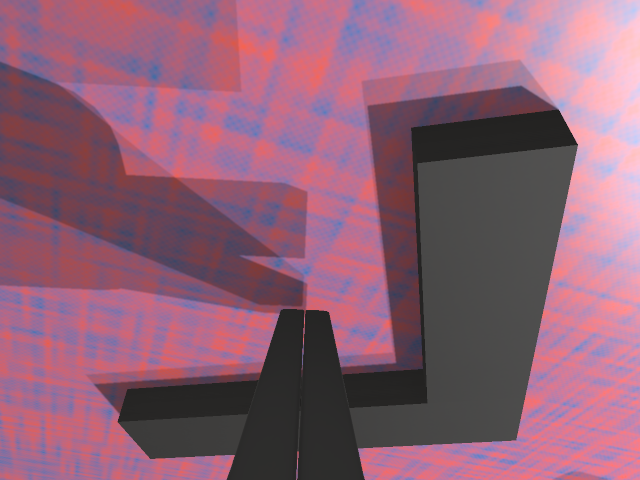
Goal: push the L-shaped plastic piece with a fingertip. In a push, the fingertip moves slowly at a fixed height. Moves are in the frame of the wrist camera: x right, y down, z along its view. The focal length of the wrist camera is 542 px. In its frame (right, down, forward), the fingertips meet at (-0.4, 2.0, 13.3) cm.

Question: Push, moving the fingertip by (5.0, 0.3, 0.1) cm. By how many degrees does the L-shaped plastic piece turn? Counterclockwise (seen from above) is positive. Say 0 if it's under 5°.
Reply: -16
